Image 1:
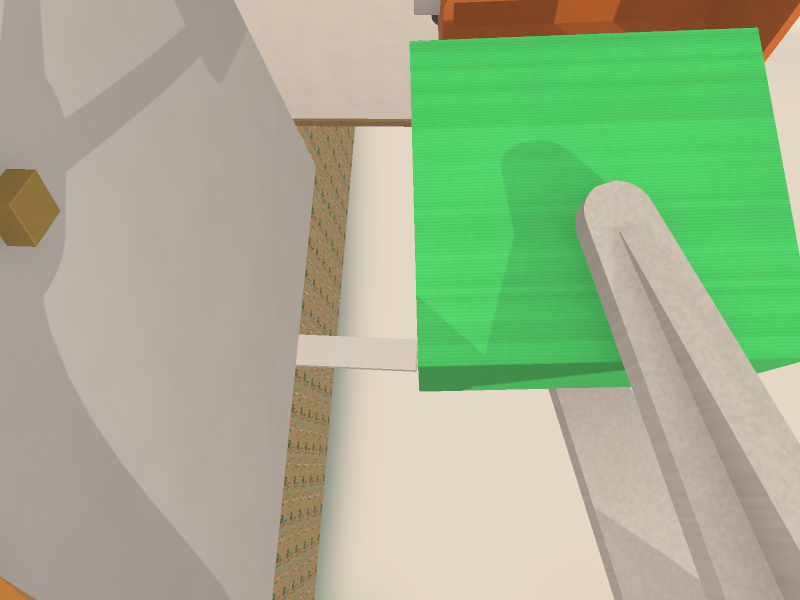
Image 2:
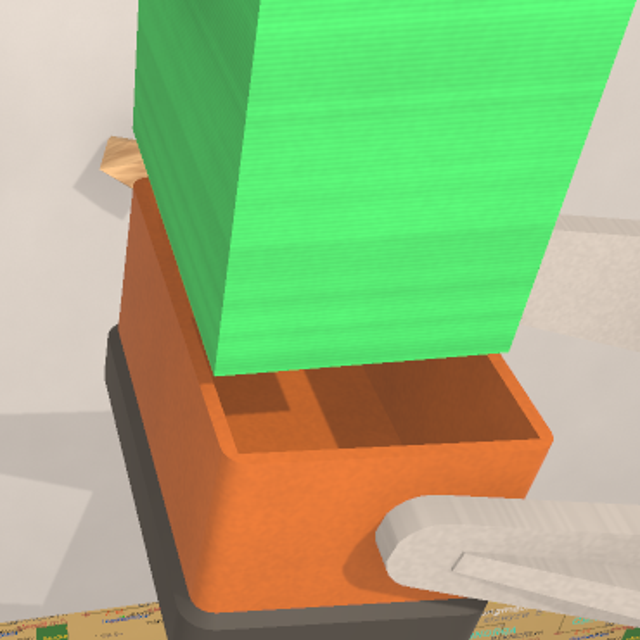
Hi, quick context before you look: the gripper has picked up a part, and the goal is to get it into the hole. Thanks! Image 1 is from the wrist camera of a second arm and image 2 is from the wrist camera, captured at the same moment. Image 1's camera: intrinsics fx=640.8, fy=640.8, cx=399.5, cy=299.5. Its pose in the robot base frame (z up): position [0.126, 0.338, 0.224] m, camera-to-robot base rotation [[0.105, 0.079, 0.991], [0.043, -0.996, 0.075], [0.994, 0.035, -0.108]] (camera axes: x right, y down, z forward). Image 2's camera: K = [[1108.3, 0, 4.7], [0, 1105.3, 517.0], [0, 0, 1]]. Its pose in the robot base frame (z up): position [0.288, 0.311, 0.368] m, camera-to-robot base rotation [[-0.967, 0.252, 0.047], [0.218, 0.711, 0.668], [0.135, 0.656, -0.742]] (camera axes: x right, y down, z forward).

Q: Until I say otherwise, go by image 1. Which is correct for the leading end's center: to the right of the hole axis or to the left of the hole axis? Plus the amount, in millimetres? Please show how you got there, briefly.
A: Leading end at (561, 90), hole at (603, 62)
Gap along the axis ≈ 4.9 mm
Pushed straight in, it lands at (559, 68)
Its miss has a component of 45.2 px to the left
Scale that way ≈ 5.43 px/mm
Offset = 45.2 / 5.43 = 8.3 mm
Final answer: left, 8.3 mm
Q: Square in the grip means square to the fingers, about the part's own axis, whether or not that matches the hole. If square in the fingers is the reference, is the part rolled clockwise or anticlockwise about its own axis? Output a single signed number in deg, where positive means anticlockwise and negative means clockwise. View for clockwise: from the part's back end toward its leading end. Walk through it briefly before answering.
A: Across its leading end, its midline runs from (411, 95) to (713, 84)
Square in the fingers, that would run from (411, 90) to (709, 90)
So it's rolled about 4° anticlockwise
Final answer: 4
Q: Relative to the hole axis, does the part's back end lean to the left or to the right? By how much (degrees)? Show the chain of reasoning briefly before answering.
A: Leading end at (561, 90)
50 mm back along its center line: (584, 345)
If it were straight, that would be at (586, 342)
The difference has a component of 2.3 px to the left
At about 6.05 px/mm, that's 2.3 / 6.05 = 0.4 mm
Its back end leans asin(0.4 / 50) = 0° that way
Final answer: 0°
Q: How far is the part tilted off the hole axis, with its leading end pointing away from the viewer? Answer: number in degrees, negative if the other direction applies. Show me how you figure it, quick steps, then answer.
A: If it were straight, the part would be seen about 56° from end-on
It's seen about 59° from end-on
Its back end leans 59 - 56 = 3° away from the viewer, so its leading end points toward the viewer
Final answer: -3
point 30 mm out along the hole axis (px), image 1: (621, 203)
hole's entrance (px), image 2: (315, 293)
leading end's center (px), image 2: (295, 226)
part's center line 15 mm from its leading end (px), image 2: (313, 117)
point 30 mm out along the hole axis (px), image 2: (374, 62)
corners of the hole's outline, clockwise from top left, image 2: (143, 183), (372, 175), (540, 438), (238, 453)
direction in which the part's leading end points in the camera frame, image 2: [0.04, 0.69, 0.72]
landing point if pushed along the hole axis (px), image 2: (287, 258)
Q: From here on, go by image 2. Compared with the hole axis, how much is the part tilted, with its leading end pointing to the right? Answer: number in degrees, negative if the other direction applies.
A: 3
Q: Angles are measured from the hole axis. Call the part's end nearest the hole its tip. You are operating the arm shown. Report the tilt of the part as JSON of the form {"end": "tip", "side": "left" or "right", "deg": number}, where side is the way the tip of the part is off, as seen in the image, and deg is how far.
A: {"end": "tip", "side": "right", "deg": 3}
